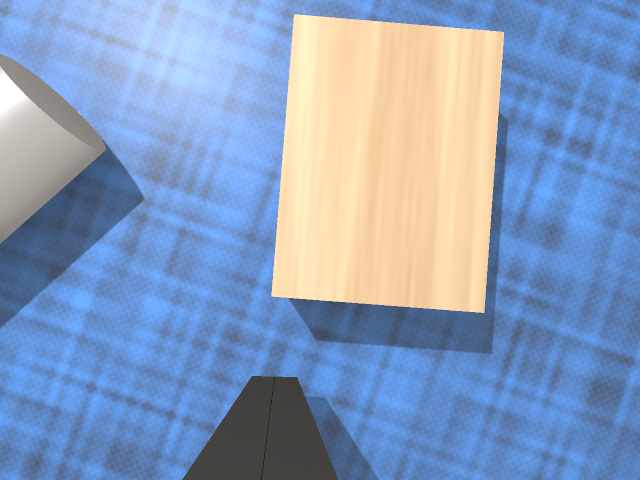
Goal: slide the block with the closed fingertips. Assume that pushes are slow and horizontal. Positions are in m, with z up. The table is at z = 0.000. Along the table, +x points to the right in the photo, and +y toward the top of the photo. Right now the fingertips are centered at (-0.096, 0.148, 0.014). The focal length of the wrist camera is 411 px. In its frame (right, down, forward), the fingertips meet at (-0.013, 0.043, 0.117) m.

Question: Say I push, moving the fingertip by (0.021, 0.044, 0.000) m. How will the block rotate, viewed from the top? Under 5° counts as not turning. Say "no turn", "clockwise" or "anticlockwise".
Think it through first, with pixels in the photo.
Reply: The push goes from (276, 389) to (351, 234).
In the photo, it goes mostly up.
The center of mass is at (380, 172).
The push's line passes through the center of mass.
Pushing up, through the center of mass, slides it with almost no turn.
Answer: no turn

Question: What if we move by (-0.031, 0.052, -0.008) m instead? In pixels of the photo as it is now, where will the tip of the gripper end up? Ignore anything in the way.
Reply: (178, 209)

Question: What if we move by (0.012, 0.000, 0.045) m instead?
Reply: (322, 476)

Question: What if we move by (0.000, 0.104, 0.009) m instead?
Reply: (273, 9)
